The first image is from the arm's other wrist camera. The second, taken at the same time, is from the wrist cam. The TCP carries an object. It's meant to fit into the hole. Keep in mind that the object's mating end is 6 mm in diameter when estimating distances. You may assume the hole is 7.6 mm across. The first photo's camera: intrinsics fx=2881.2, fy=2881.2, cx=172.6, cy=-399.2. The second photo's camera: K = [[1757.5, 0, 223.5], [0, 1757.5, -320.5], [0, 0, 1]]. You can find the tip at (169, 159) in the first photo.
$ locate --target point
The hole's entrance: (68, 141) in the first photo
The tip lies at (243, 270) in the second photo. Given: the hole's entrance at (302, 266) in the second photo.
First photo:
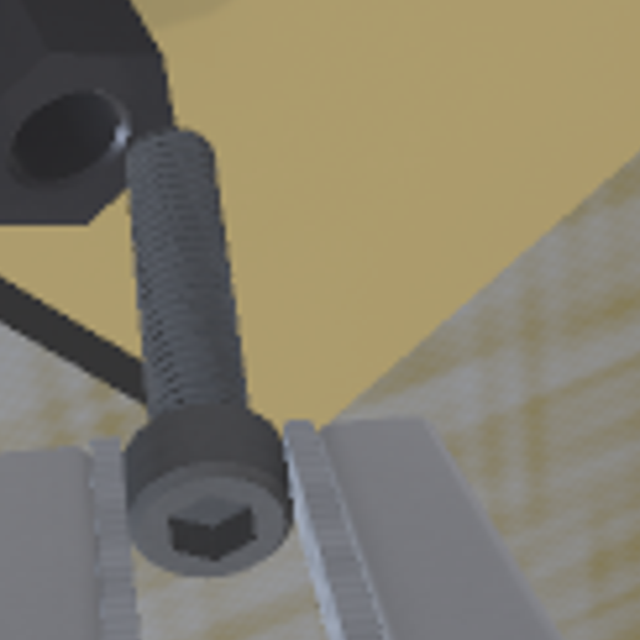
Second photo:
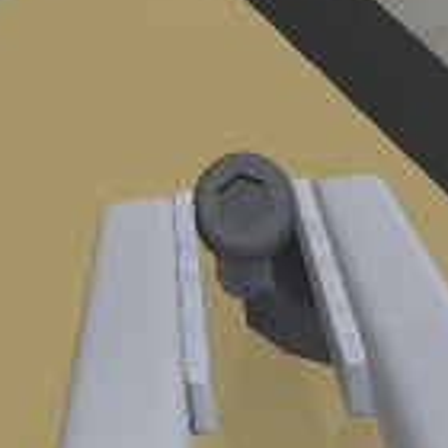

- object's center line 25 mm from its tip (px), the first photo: (204, 462)
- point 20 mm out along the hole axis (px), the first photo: (189, 369)
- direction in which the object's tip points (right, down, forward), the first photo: [-0.08, -0.52, 0.85]
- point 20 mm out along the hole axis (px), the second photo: (243, 216)
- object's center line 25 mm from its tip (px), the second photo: (243, 213)
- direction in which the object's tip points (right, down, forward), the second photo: [0.01, 0.50, 0.86]
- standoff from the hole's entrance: 5 mm
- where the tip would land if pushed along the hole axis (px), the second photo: (257, 280)
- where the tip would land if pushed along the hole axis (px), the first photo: (143, 112)
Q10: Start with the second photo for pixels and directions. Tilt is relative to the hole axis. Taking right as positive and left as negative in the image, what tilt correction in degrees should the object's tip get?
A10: 18°
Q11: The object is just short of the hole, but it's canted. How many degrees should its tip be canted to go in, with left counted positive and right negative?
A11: -18°
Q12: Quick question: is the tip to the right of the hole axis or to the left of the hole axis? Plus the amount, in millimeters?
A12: left, 5 mm
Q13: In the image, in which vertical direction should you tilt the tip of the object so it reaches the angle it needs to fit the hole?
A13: Down
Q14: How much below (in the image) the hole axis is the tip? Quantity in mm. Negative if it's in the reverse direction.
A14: 1
